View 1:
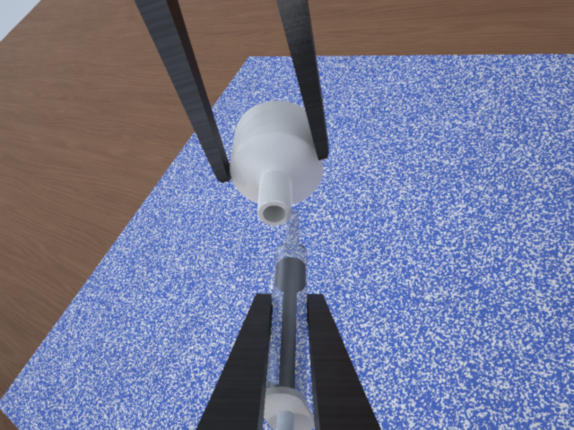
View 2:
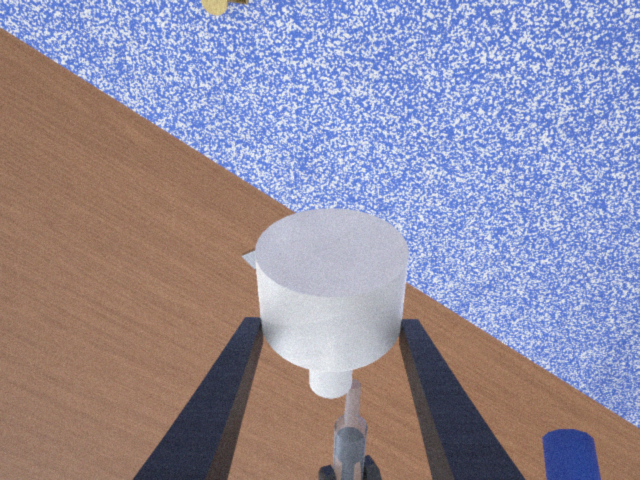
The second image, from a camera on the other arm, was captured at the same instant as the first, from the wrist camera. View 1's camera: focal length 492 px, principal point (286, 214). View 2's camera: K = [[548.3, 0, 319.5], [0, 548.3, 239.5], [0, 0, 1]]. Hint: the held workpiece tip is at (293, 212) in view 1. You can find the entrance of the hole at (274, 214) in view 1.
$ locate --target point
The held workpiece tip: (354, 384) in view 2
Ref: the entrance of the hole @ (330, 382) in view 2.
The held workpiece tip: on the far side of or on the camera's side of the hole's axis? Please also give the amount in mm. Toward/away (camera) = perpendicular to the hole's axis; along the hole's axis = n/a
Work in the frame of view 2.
0.5 mm to the far side

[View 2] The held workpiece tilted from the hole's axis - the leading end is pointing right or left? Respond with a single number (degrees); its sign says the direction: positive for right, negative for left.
1
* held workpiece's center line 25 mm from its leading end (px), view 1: (290, 272)
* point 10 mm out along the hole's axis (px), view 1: (273, 236)
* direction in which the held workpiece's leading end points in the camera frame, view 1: [0.03, -0.67, 0.74]
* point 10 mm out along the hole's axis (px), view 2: (330, 407)
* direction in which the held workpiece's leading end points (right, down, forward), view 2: [0.01, -0.83, -0.56]
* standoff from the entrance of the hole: 0.9 mm
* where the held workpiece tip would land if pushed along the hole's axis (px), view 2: (354, 381)
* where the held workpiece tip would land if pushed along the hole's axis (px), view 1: (293, 210)

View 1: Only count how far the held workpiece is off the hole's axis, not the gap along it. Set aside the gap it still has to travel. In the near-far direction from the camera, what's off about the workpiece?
It's too near the camera.

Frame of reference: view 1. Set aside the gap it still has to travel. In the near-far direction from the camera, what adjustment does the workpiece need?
Move it farther from the camera.
